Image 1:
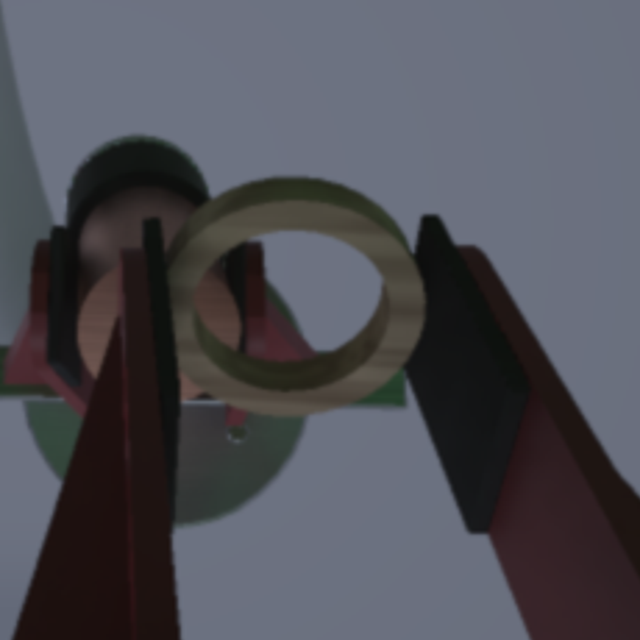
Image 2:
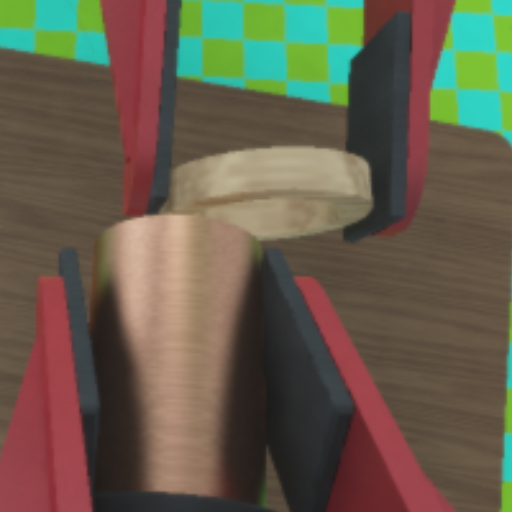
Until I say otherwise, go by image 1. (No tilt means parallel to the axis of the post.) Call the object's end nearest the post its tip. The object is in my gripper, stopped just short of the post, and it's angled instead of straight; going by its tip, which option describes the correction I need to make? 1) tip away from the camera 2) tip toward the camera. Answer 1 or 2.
1

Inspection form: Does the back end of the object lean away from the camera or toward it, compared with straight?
The back end leans 10° away from the camera.

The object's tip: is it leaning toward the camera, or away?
toward

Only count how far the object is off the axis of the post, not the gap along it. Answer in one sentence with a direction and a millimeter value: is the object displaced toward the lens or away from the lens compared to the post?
It is displaced 6.1 mm toward the lens.

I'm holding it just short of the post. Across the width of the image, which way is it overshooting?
To the right.

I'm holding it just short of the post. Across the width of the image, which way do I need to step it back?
To the left.

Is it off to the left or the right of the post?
right

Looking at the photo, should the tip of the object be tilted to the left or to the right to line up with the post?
To the left.
